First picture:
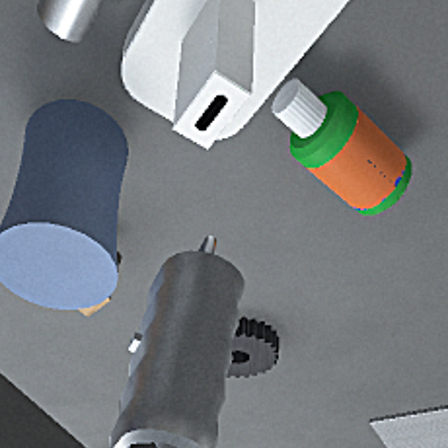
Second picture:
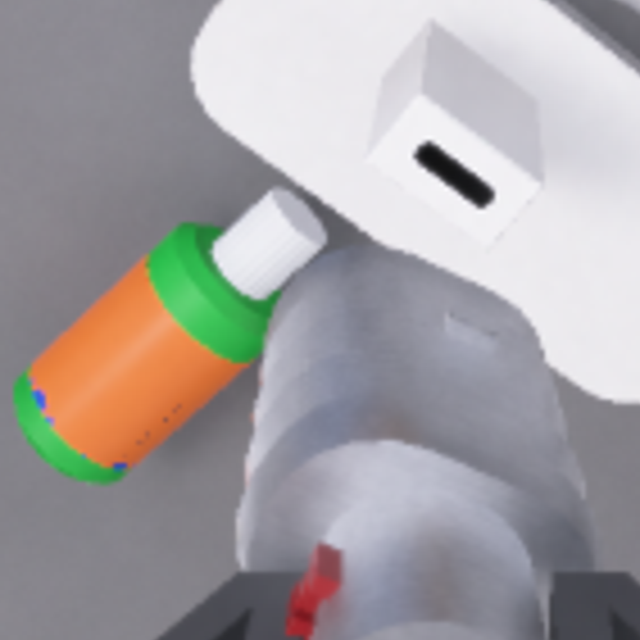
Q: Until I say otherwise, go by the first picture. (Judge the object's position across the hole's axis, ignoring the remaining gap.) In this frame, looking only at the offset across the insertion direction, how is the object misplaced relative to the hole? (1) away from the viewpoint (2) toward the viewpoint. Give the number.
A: 1

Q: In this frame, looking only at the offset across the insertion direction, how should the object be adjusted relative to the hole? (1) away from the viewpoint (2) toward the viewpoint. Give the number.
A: 2

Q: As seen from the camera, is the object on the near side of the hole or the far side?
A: far

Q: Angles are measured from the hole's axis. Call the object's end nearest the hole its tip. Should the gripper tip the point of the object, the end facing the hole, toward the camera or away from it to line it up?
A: Toward the camera

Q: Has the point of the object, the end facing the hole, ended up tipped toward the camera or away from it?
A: Away from it

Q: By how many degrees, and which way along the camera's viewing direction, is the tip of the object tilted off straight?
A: 4° away from the camera

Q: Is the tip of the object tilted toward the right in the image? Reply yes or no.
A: yes

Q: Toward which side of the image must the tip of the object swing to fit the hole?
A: Left

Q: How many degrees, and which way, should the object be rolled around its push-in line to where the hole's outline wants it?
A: 11° clockwise.

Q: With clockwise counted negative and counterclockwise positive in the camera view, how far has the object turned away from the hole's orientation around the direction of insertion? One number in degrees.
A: +11°
